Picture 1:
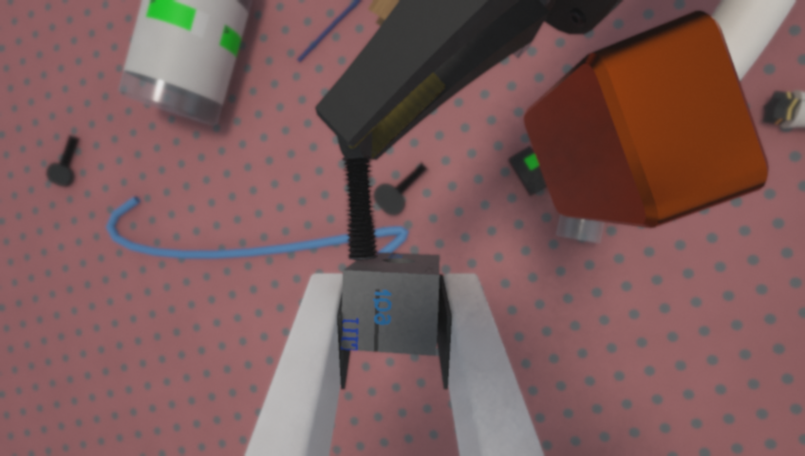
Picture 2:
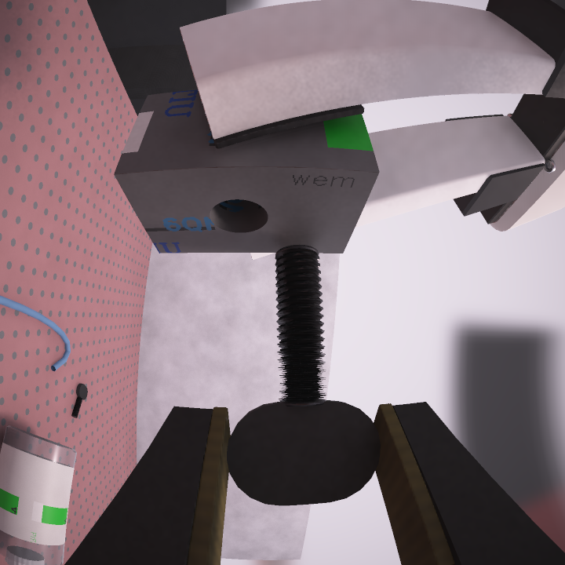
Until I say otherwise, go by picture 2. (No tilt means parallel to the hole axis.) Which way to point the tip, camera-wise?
Away from the camera.
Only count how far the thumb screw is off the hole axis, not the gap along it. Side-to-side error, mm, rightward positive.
9.6 mm
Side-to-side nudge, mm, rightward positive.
-9.6 mm
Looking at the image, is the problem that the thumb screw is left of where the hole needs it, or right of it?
It's right of it.
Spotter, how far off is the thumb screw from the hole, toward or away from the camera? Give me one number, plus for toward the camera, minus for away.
-8.6 mm
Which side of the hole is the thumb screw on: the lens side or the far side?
the far side
